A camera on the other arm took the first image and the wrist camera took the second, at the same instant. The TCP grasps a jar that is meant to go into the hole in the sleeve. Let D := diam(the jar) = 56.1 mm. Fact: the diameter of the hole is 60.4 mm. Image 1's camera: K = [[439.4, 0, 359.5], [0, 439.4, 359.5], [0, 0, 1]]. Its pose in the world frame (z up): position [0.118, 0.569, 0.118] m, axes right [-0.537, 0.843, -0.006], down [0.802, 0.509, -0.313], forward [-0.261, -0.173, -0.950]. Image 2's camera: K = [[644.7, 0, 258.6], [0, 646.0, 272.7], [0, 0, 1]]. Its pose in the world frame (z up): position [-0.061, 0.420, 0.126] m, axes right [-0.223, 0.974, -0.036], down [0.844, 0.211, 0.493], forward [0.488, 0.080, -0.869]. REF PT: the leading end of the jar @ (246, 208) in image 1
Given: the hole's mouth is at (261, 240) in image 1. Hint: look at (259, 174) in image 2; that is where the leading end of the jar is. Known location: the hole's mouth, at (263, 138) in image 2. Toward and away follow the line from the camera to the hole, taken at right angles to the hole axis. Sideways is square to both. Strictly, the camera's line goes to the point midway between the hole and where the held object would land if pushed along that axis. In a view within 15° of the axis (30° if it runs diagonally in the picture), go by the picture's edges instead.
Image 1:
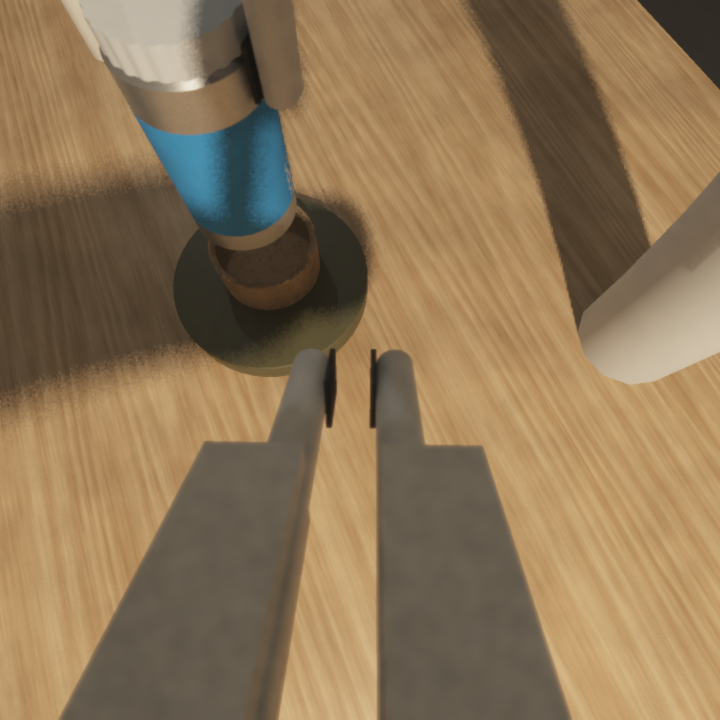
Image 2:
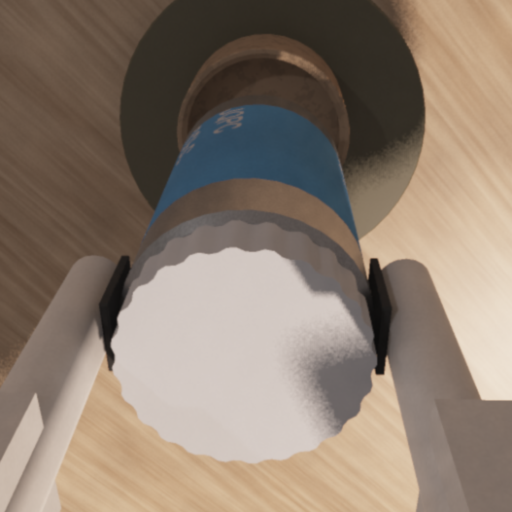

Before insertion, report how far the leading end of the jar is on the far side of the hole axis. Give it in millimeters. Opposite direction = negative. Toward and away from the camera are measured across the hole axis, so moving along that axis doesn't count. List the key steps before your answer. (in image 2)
Image 2: leading end at (259, 174), hole at (263, 138)
Image 1: leading end at (246, 208), hole at (261, 240)
Let g be the gap along the axis, d the offset away from image 2's camera, and s the offset to the right in image 2
s ≈ 0.0 mm
In image 2 it looks 12.3 mm out along the axis: 0.31 g + 0.95 d = 12.3
In image 1 it looks 18.3 mm out along the axis: 0.58 g - 0.56 d - 0.59 s = 18.3
Solving: g = 33.5 mm, d = 2.0 mm
Answer: 2.0
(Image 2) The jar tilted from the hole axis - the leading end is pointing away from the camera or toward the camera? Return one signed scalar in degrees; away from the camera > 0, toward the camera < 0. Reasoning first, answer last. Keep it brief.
If it were straight, the jar would be seen about 21° from end-on
It's seen about 20° from end-on
Its tail end leans 21 - 20 = 1° toward the camera, so its leading end points away from the camera
Answer: 1
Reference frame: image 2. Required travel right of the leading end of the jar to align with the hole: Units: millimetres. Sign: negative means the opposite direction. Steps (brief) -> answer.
Leading end at (259, 174), hole at (263, 138)
Gap along the axis ≈ 33.5 mm
Pushed straight in, it lands at (262, 143)
Its miss has a component of 0.0 px left
Scale that way ≈ 2.54 px/mm
Offset = 0.0 / 2.54 = 0.0 mm
Answer: 0.0
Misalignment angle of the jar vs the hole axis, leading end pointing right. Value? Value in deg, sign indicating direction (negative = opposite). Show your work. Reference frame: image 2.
Leading end at (259, 174)
50 mm back along its center line: (254, 236)
If it were straight, that would be at (253, 238)
The difference has a component of 0.8 px right
At about 3.54 px/mm, that's 0.8 / 3.54 = 0.2 mm
Its tail end leans asin(0.2 / 50) = 0° that way
Answer: 0
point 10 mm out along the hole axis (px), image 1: (258, 230)
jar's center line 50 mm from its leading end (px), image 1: (219, 136)
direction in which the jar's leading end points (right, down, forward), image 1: [0.00, 0.32, 0.95]
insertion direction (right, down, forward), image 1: [0.01, 0.31, 0.95]
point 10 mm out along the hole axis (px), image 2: (262, 146)
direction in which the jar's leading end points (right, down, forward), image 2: [0.03, -0.49, 0.87]
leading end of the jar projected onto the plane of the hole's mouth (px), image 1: (260, 243)
